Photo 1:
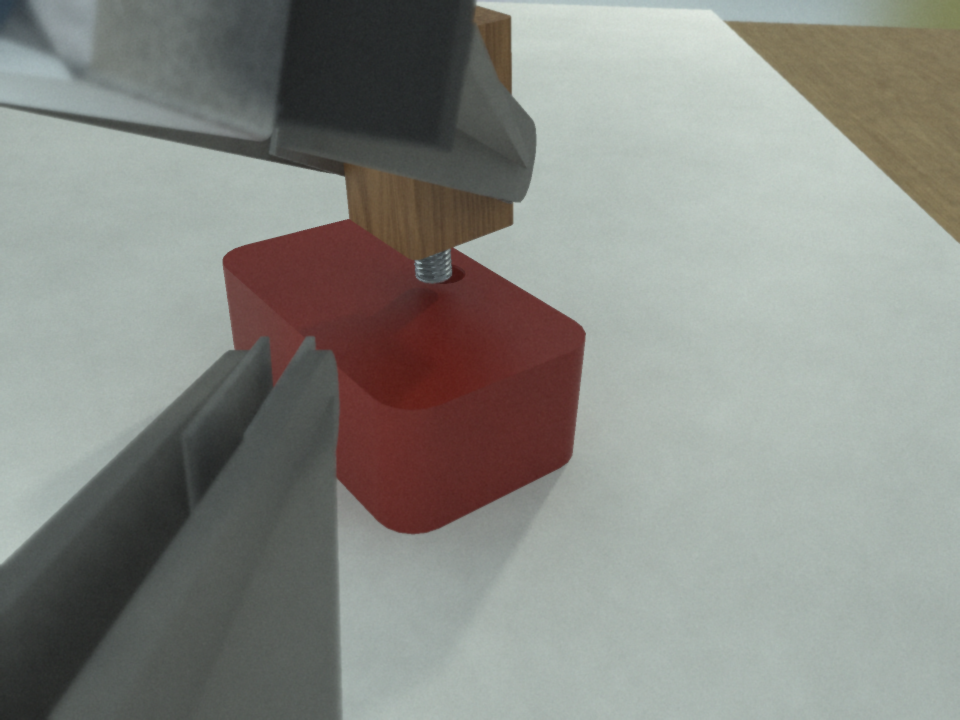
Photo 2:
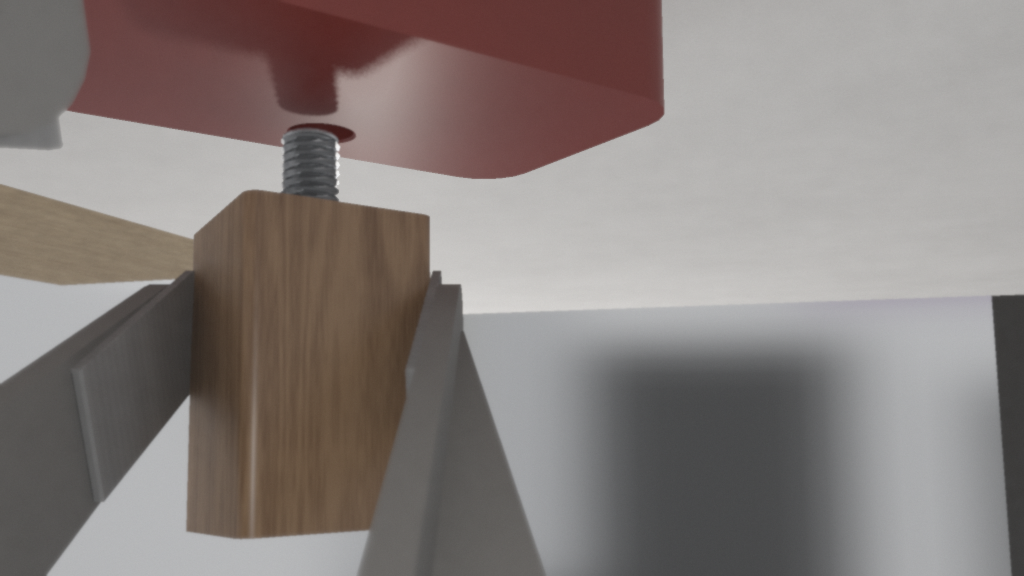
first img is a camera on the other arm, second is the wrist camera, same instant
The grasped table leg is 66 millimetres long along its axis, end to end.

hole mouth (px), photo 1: [442, 273]
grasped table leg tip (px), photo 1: [433, 275]
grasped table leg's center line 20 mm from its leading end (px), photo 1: [429, 206]
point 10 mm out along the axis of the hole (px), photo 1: [443, 240]
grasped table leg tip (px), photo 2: [310, 137]
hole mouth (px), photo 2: [321, 133]
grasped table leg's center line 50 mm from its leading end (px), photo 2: [307, 427]
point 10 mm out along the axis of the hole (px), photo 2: [320, 186]
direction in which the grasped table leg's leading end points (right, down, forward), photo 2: [-0.03, -0.98, 0.19]
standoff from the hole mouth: 3.2 mm
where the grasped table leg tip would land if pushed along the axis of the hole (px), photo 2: [311, 119]
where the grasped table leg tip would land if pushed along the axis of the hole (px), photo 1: [433, 285]
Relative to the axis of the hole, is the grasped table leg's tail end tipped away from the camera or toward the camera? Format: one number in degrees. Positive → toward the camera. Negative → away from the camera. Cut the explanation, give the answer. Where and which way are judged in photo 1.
3
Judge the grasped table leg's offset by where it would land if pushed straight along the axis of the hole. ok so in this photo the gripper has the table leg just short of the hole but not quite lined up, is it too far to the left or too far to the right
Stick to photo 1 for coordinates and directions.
too far to the left
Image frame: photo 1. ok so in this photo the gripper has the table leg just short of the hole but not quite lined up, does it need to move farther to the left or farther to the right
farther to the right
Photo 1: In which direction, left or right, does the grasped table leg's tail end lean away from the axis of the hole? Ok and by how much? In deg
left, 3°
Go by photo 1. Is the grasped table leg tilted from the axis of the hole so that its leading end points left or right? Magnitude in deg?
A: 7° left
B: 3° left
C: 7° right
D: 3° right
D
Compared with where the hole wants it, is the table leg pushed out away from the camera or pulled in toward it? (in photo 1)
Pulled in
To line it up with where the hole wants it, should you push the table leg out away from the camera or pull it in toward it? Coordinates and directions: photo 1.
Push out
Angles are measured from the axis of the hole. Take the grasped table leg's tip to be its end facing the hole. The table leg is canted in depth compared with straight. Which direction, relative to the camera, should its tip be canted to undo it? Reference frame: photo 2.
Toward the camera
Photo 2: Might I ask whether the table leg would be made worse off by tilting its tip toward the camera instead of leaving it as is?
No
